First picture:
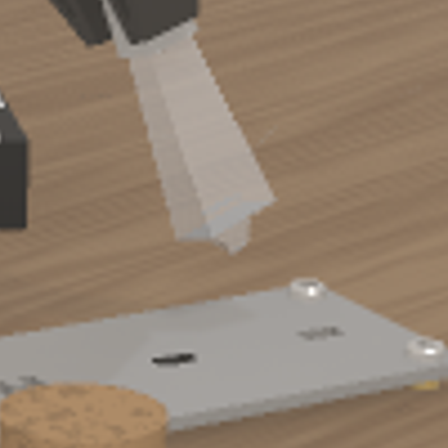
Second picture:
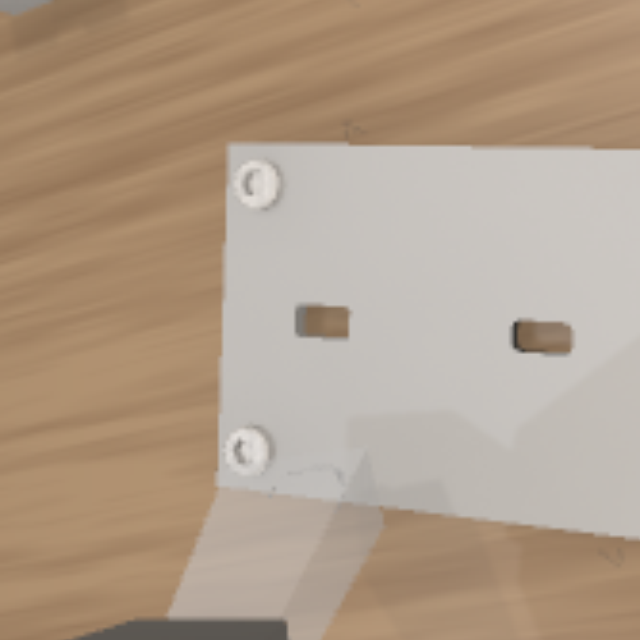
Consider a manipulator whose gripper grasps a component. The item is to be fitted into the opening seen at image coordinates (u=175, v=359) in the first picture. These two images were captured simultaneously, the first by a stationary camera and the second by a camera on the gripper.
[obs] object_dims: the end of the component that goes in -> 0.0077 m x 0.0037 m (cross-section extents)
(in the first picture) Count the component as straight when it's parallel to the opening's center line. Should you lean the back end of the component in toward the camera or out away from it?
toward
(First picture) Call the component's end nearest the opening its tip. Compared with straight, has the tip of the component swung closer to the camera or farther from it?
closer
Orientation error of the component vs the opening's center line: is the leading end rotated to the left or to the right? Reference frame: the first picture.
right
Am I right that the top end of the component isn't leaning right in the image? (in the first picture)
Yes
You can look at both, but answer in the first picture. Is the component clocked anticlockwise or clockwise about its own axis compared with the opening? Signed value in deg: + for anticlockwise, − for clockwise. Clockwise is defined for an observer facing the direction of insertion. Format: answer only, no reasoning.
8
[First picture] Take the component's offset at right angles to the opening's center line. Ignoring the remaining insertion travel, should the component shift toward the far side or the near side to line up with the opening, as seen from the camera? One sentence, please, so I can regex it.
It should shift toward the near side.
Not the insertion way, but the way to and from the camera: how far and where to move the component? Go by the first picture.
27.1 mm closer to the camera
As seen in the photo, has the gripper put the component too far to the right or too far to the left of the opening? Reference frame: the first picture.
It has put it too far to the right.
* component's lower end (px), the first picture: (237, 249)
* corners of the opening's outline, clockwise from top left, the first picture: (149, 359), (188, 352), (200, 359), (162, 366)
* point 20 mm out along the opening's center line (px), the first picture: (179, 247)
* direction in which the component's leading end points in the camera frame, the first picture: [0.35, 0.87, 0.34]
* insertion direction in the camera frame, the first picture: [-0.05, 0.91, 0.42]
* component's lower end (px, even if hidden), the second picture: (318, 472)
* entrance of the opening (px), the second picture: (541, 337)
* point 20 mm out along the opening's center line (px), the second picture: (480, 353)
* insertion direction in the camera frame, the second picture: [0.29, -0.01, 0.96]
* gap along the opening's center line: 11.4 mm
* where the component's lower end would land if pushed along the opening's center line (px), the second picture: (364, 454)
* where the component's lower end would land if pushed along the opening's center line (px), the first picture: (234, 310)
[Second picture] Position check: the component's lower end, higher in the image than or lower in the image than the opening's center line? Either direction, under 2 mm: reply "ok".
lower
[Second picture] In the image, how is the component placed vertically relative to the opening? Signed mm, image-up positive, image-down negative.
-6.7 mm
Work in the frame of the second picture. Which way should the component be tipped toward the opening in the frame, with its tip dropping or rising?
dropping
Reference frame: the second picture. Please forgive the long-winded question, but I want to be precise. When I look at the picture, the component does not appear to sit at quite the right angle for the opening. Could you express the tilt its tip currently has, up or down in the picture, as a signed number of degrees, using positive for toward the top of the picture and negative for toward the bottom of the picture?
+21°
